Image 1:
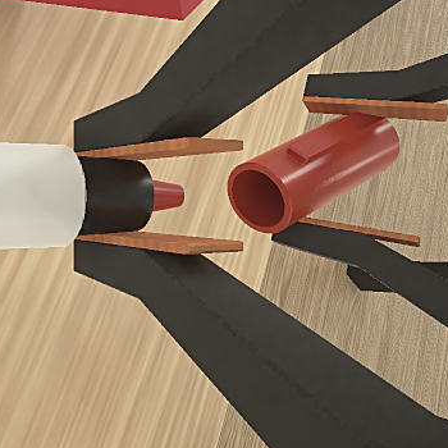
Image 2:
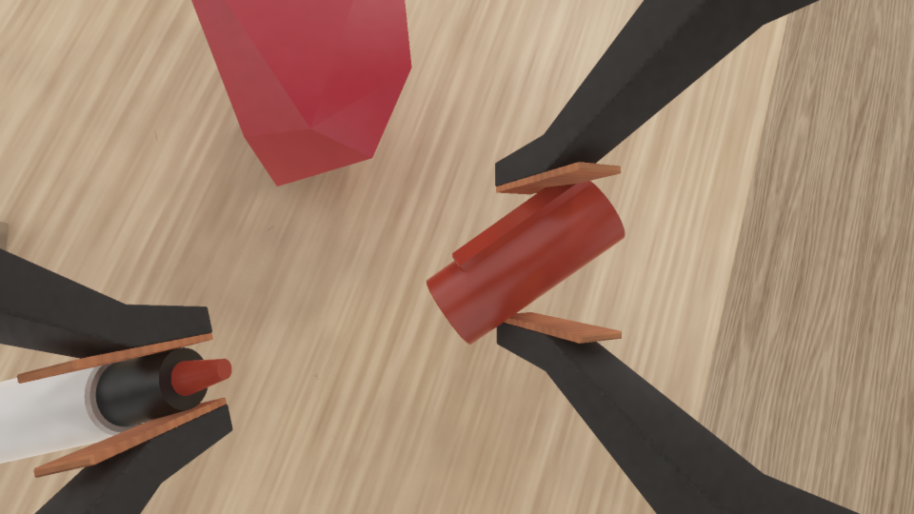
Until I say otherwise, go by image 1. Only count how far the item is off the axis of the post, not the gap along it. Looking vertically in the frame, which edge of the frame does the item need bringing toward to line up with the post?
The top edge
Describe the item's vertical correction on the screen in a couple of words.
Move it up
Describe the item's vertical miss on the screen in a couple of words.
Too far down
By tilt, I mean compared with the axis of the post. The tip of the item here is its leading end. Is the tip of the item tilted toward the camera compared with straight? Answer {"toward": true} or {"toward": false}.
{"toward": true}
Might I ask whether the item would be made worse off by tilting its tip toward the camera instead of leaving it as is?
Yes
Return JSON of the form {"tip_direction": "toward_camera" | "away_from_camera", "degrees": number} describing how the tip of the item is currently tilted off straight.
{"tip_direction": "toward_camera", "degrees": 5}
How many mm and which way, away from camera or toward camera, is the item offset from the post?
26.8 mm away from the camera.
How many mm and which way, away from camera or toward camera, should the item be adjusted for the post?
26.8 mm toward the camera.
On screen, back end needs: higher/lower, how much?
Lower, 21°
